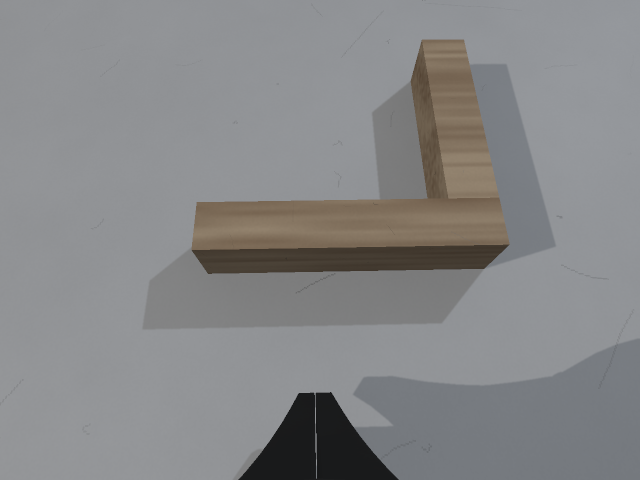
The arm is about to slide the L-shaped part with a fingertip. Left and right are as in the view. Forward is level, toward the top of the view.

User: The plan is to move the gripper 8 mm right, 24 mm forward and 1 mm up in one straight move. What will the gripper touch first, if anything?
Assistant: Nothing

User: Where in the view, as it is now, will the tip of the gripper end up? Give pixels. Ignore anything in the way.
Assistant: [342, 310]
